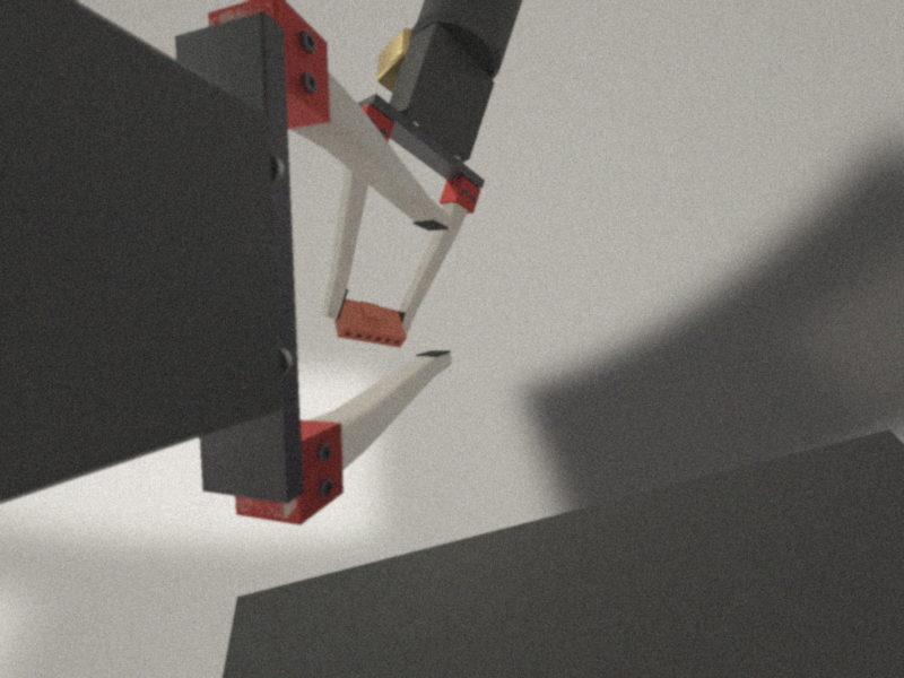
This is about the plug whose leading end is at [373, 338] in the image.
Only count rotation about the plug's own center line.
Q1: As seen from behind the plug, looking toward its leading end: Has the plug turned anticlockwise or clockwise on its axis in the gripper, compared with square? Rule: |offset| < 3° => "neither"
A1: Clockwise
